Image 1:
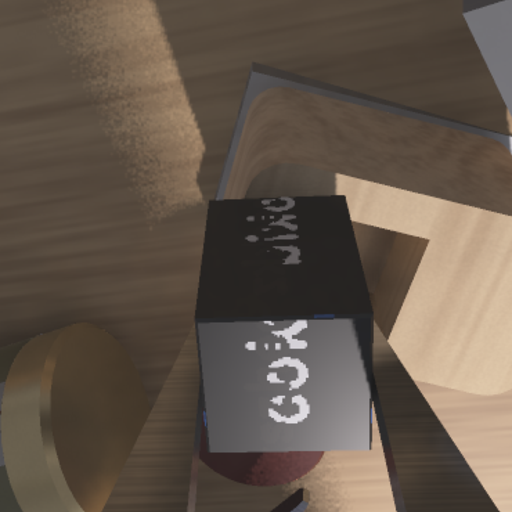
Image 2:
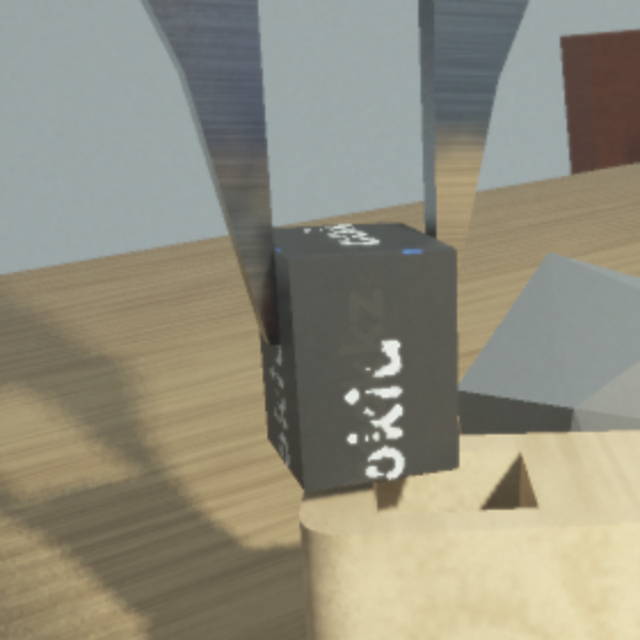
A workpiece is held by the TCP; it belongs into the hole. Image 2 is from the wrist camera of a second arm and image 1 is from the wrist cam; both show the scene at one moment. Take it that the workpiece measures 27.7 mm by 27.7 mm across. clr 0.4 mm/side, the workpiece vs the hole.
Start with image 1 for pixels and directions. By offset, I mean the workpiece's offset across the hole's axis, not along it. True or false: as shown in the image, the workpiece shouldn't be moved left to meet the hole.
True
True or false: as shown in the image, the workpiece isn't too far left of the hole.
False
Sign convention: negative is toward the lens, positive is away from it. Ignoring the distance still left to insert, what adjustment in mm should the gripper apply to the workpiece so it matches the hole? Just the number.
10.4
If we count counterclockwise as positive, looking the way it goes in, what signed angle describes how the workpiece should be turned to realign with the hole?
-18°
